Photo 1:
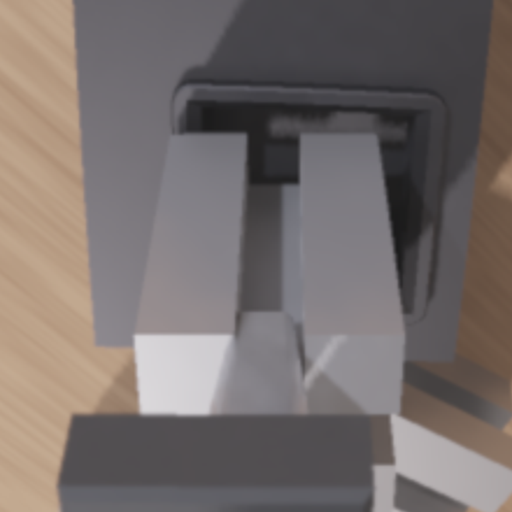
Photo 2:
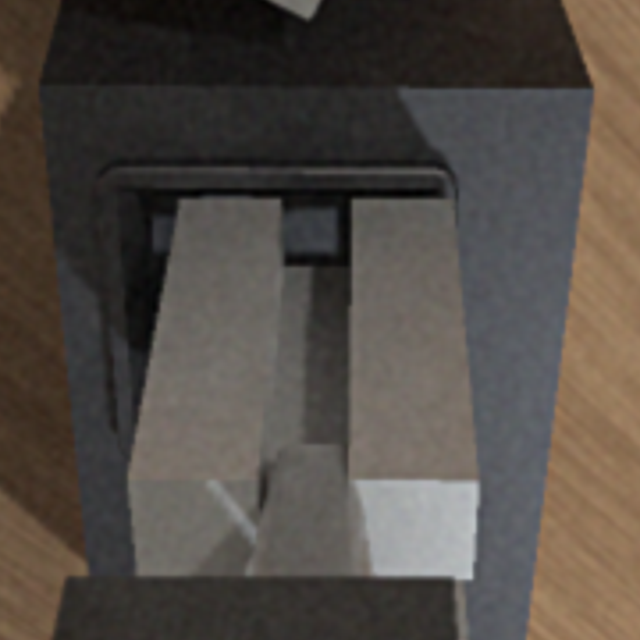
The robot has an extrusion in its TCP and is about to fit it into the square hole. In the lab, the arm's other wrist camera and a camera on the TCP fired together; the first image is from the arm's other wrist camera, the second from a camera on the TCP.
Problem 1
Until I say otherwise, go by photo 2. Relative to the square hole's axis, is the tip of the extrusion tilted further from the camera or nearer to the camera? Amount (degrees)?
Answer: 0.4° further
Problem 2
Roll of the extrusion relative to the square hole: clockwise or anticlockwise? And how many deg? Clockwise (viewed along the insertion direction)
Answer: 1.2° anticlockwise
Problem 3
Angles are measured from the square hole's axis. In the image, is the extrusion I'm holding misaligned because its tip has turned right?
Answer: Yes
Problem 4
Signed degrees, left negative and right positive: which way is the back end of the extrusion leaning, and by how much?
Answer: -2.5°
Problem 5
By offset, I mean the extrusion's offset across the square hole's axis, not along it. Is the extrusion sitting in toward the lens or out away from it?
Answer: in
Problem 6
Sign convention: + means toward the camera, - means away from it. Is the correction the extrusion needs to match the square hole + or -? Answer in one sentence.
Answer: The correction is -.
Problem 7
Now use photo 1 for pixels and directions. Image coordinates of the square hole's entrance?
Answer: [304, 211]
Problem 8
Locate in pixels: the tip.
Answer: [274, 223]
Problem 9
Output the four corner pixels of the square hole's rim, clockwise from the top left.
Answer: [199, 112], [416, 121], [401, 303], [202, 295]
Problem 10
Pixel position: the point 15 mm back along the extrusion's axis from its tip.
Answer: [273, 275]
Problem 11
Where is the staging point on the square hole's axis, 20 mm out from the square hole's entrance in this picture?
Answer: [300, 281]
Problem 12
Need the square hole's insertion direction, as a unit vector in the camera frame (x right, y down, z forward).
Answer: [0.04, -0.59, 0.81]
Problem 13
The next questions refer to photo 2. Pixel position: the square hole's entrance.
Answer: [279, 326]
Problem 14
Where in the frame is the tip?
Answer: [318, 316]
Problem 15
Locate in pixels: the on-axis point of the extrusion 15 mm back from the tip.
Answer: [315, 388]
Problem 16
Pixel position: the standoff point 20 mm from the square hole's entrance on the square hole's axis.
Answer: [279, 425]
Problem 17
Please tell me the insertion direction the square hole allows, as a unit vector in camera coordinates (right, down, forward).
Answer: [-0.04, -0.63, 0.78]
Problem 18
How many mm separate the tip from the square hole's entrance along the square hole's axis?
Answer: 1 mm
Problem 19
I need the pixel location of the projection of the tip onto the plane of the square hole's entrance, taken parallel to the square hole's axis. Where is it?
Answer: [318, 312]
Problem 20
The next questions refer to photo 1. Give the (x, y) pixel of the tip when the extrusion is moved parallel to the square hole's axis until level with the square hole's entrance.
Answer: [274, 220]
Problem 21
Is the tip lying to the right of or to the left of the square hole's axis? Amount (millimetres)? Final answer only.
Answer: 4 mm left
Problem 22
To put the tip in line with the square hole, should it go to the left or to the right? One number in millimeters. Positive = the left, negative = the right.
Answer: -4
